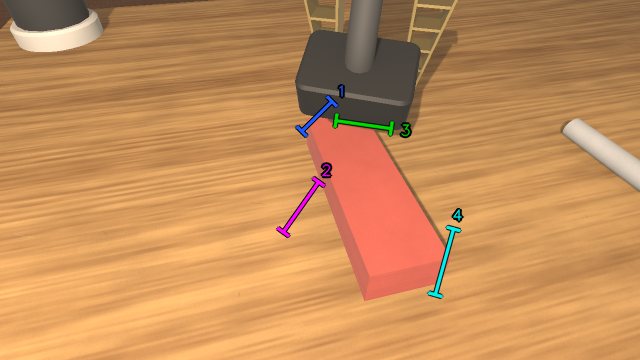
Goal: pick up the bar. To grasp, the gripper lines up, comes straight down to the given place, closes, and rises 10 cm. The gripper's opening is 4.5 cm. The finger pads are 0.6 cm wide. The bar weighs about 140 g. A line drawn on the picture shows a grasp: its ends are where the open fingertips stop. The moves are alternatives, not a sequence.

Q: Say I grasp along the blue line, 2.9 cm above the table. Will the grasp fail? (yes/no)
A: yes

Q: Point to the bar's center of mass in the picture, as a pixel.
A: (363, 188)

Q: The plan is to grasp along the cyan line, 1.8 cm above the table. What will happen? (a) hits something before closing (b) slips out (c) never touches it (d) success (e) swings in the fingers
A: b
